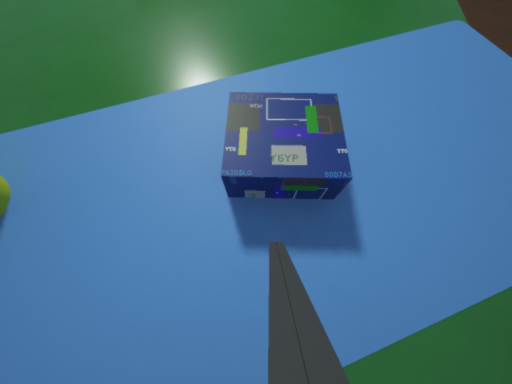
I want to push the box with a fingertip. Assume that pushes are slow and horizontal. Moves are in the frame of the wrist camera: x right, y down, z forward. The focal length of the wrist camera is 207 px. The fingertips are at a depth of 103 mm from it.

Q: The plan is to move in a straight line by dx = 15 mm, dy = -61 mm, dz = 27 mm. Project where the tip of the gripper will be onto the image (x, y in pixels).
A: (294, 140)

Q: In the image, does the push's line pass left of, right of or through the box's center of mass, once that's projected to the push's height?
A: Right of it

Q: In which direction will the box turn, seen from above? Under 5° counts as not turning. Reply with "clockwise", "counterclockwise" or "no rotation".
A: counterclockwise
